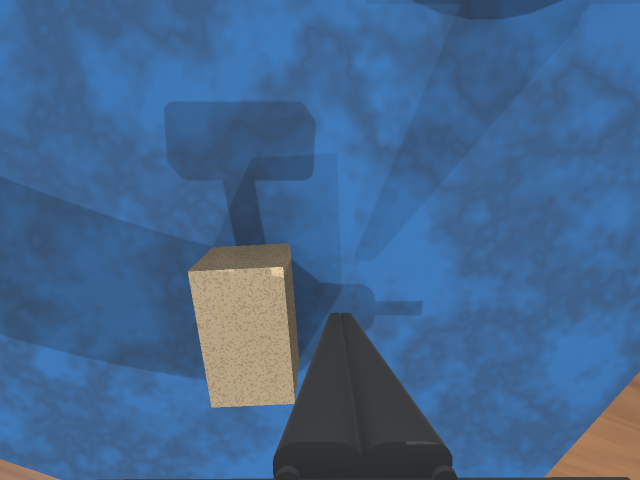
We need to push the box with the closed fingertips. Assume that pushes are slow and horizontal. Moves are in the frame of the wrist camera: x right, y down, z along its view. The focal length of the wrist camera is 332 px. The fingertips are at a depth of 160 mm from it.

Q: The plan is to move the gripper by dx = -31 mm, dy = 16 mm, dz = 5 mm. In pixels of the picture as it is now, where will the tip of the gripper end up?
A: (276, 346)

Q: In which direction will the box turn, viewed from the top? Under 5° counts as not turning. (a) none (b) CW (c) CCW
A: b
